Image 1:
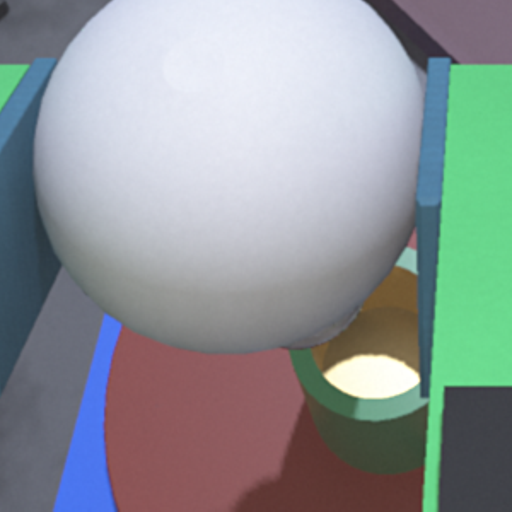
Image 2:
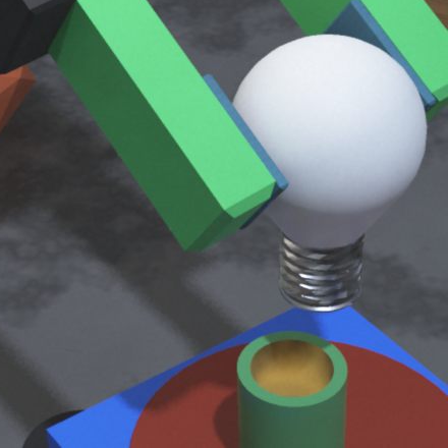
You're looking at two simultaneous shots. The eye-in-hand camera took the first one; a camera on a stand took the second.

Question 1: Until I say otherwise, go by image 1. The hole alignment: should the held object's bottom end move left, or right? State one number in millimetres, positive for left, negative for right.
-7

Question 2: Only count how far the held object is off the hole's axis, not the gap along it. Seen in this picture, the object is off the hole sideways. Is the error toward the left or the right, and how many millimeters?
Toward the left, 7 mm

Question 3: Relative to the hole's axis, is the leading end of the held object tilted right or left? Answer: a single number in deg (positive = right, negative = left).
3.1
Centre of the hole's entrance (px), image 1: (376, 328)
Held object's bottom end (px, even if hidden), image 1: (301, 281)
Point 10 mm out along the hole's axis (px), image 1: (371, 302)
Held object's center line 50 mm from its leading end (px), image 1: (212, 100)
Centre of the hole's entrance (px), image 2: (291, 367)
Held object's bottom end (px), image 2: (319, 289)
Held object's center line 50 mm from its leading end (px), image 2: (327, 81)
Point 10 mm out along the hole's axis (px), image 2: (292, 333)
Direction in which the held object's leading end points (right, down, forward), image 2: [0.10, 0.83, 0.55]
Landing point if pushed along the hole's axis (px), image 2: (318, 350)
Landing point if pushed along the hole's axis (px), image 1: (316, 329)

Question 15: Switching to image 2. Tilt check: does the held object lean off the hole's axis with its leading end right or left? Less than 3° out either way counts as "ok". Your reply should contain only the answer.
ok

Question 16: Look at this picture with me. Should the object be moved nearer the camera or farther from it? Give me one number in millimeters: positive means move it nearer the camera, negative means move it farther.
+6 mm

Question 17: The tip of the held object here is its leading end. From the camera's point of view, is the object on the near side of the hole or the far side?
The far side.
